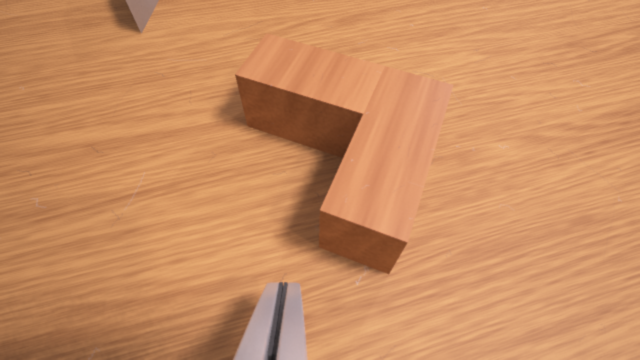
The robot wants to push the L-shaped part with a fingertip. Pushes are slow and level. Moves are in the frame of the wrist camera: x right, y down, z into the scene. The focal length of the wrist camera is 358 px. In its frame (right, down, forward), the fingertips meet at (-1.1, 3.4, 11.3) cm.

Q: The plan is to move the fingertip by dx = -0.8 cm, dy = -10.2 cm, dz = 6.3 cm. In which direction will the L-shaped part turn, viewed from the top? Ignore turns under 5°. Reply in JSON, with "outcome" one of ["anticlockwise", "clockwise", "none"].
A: {"outcome": "clockwise"}

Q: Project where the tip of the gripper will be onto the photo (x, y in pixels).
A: (280, 41)

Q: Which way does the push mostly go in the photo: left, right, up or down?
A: up

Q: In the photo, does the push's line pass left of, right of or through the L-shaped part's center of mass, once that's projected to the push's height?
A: Left of it

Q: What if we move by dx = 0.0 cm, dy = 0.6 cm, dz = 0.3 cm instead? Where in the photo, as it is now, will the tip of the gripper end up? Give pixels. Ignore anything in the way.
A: (283, 304)

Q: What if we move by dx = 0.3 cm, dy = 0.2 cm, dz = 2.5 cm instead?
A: (298, 273)
